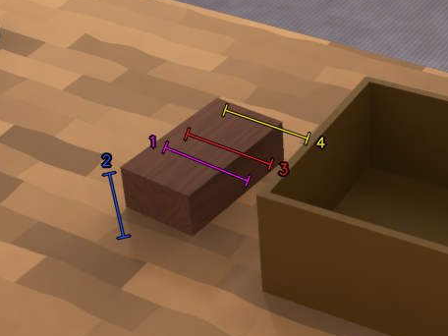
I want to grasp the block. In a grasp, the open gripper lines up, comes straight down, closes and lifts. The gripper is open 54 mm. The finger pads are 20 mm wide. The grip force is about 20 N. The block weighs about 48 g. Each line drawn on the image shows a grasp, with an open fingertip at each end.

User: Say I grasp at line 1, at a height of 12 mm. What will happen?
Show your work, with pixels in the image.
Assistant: Open fingertips: (165, 147) and (247, 180)
Way in: clear.
The fingers overlap it by 12 mm from their tips.
Width at the pads: 42 mm
Once gripped, the pads press on it head-on.
Weight: about 48 g
Center of mass: (205, 163), 0 mm horizontally from the middle of where it's gripped
The pads can hold that.
Answer: It's held firmly, and lifts cleanly.
